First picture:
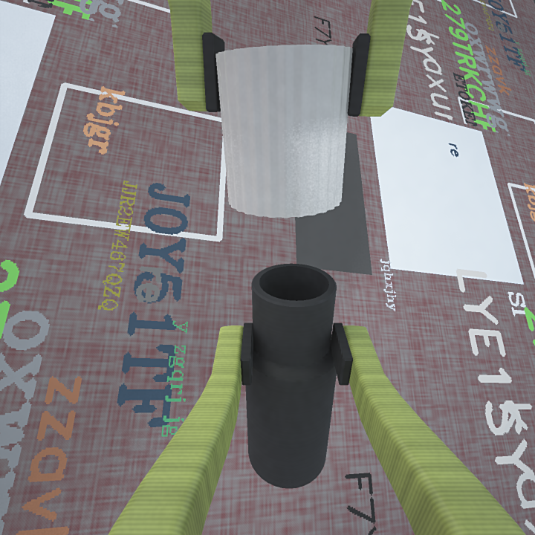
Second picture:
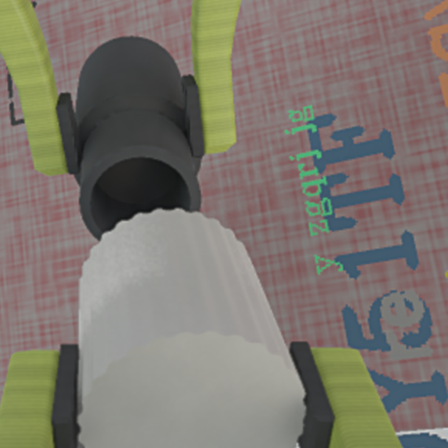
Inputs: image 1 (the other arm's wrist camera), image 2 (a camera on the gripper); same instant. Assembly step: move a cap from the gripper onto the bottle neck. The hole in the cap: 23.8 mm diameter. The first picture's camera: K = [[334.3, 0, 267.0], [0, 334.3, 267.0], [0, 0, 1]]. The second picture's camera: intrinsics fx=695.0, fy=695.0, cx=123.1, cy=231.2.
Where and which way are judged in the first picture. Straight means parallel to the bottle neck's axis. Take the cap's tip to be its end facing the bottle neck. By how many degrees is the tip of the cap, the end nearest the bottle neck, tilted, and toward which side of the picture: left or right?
2° to the right

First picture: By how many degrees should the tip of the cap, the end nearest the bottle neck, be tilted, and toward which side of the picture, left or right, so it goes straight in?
2° to the left

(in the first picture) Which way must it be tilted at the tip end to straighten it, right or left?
left

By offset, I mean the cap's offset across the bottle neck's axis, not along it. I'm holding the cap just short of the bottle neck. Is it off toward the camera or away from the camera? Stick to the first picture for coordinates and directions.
It's off away from the camera.

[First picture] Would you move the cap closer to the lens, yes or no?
Yes

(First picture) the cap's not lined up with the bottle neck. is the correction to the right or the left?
to the right
